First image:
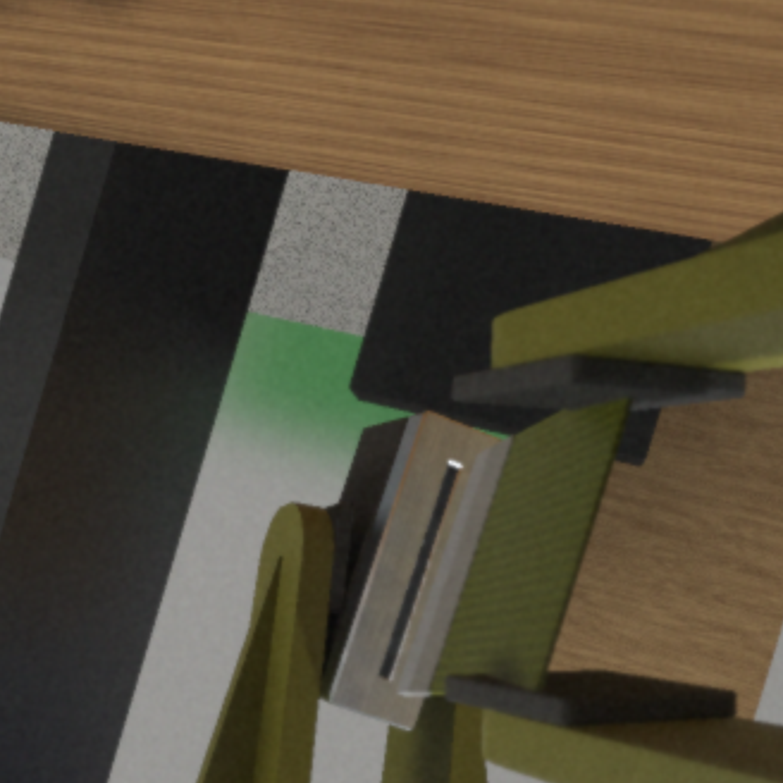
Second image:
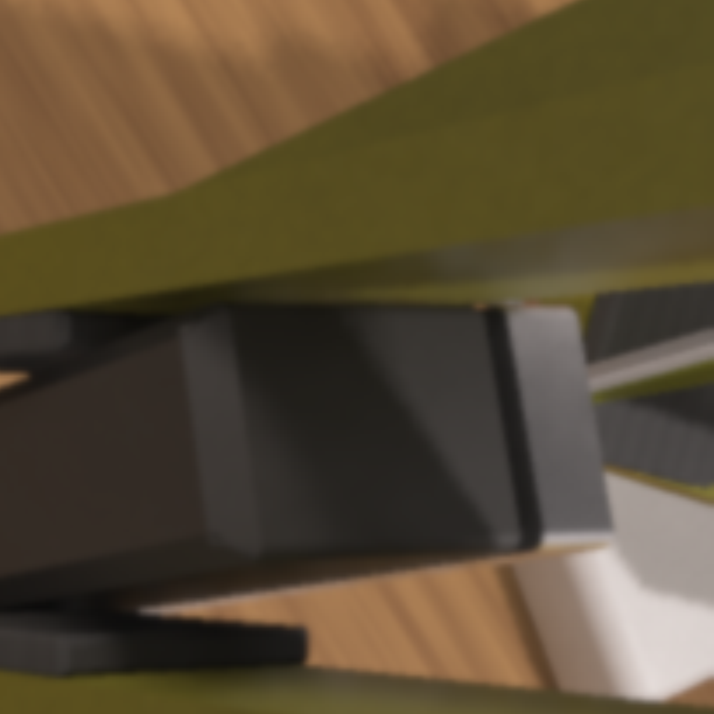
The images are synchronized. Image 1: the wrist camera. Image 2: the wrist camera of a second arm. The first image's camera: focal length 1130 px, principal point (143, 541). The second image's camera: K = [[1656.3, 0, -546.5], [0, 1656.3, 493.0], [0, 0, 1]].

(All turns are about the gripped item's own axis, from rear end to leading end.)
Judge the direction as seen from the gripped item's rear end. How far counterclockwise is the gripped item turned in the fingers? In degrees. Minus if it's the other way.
-21
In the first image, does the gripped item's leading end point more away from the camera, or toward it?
away
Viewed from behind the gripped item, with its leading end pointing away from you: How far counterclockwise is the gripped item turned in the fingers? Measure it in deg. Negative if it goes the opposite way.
-21
